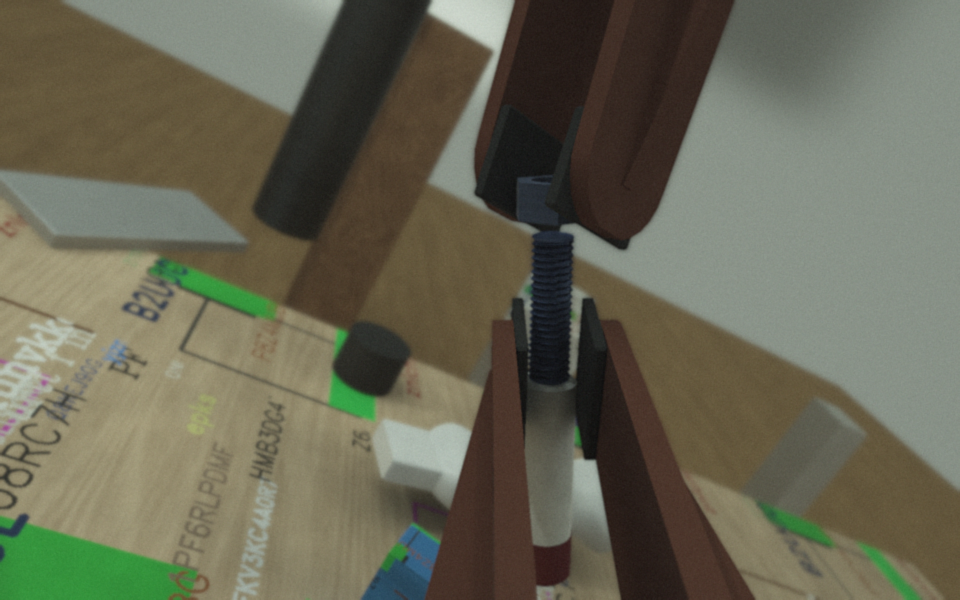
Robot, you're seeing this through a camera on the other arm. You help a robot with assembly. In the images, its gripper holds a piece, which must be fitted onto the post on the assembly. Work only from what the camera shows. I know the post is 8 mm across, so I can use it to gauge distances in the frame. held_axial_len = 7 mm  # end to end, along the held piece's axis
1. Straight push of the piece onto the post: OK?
Yes. It's lined up and straight, so guide it straight on.
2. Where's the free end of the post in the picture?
(553, 234)
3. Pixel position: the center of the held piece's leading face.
(553, 218)
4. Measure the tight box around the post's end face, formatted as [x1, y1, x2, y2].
[531, 230, 574, 239]
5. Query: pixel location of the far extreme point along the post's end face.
(553, 230)
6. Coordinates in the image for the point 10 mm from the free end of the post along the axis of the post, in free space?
(554, 178)
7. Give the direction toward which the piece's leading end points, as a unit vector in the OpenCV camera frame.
[0.00, 0.96, 0.28]
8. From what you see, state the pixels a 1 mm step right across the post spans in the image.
5.7
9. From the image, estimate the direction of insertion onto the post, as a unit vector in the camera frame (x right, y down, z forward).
[0.00, 0.96, 0.28]
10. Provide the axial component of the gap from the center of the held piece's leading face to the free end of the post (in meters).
0.003
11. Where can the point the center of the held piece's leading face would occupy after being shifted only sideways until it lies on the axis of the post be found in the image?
(553, 218)
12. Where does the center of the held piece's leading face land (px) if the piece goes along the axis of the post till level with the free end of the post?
(553, 234)
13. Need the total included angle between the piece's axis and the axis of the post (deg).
0
